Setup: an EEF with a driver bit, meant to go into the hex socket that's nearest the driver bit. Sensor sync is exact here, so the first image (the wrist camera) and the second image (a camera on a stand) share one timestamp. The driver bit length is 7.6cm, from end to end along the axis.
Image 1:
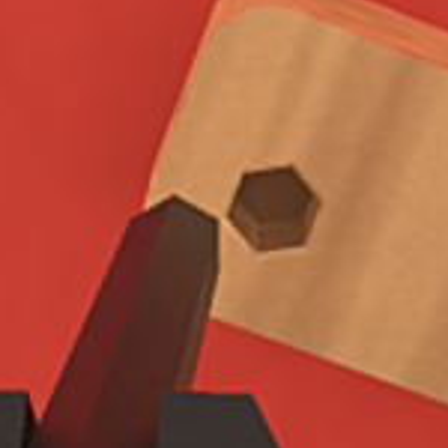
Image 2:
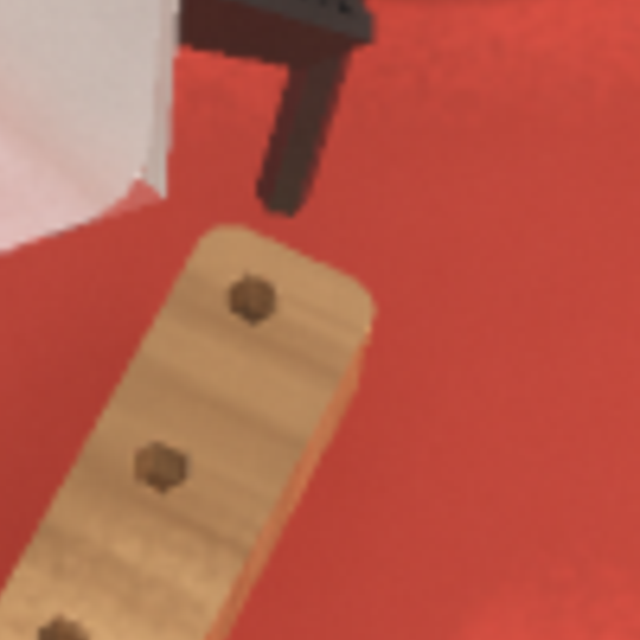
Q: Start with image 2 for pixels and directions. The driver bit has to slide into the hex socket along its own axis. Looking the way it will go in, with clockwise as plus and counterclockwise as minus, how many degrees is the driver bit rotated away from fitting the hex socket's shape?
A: -22°
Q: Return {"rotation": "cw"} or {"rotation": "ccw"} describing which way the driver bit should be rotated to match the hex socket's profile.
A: {"rotation": "cw"}
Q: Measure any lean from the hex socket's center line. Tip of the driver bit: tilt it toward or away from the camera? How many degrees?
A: Away, 2°
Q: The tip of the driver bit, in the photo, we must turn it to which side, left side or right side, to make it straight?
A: right
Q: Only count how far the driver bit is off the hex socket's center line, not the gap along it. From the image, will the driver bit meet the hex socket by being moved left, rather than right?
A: Yes
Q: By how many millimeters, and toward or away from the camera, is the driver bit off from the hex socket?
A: 6.8 mm away from the camera.
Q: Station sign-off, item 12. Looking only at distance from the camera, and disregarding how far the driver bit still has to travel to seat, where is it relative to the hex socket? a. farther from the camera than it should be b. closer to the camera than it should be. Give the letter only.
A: a
